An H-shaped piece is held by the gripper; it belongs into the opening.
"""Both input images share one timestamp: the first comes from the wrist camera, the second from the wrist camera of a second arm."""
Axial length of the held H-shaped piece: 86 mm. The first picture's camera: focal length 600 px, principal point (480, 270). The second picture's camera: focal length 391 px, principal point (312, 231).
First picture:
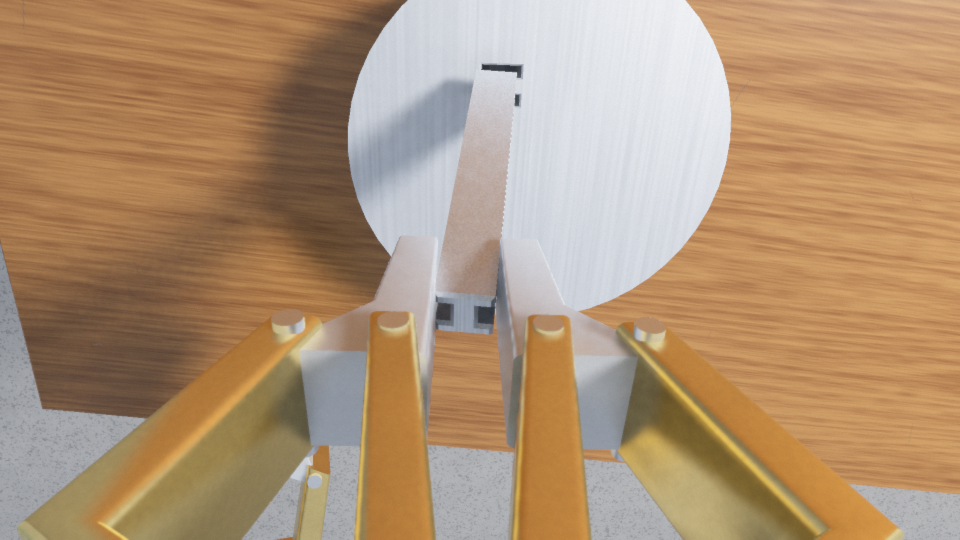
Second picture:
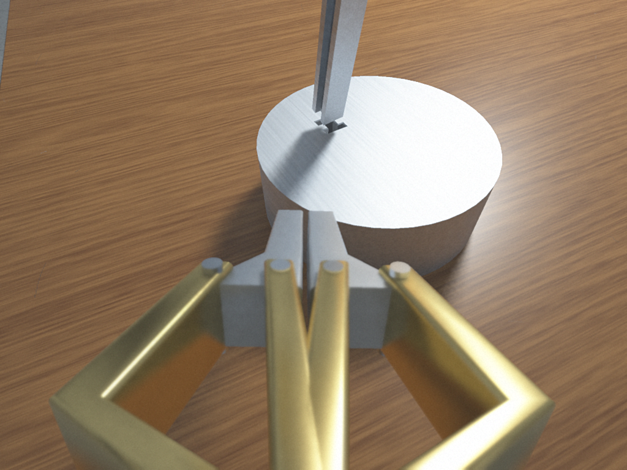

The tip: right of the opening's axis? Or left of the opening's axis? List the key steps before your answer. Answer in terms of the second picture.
Tip at (327, 113), opening at (330, 123)
Gap along the axis ≈ 6.5 mm
Pushed straight in, it lands at (327, 124)
Its miss has a component of 3.4 px left
Scale that way ≈ 1.89 px/mm
Offset = 3.4 / 1.89 = 1.8 mm
So: Left
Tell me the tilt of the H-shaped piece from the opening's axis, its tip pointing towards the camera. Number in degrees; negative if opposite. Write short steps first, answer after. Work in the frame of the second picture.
If it were straight, the H-shaped piece would be seen about 57° from end-on
It's seen about 38° from end-on
Its tail end leans 57 - 38 = 19° closer to the camera, so its tip points farther from the camera
So: -19
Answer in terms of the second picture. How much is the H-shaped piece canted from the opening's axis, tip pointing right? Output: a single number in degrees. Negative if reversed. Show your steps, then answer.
Tip at (327, 113)
50 mm back along its center line: (339, 32)
If it were straight, that would be at (329, 9)
The difference has a component of 10.7 px right
At about 2.46 px/mm, that's 10.7 / 2.46 = 4.3 mm
Its tail end leans asin(4.3 / 50) = 5° that way, so its tip points left
So: -5
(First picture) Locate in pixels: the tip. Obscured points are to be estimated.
(495, 88)
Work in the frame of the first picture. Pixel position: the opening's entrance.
(500, 86)
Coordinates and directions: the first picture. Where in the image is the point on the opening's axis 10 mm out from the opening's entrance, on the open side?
(502, 93)
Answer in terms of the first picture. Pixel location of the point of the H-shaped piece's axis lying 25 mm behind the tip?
(488, 136)
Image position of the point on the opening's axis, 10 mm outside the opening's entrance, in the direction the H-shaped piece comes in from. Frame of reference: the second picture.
(331, 107)
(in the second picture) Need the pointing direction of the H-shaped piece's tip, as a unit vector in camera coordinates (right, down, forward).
[-0.06, 0.36, 0.93]
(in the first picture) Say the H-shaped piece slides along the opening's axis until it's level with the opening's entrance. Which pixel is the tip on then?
(494, 83)
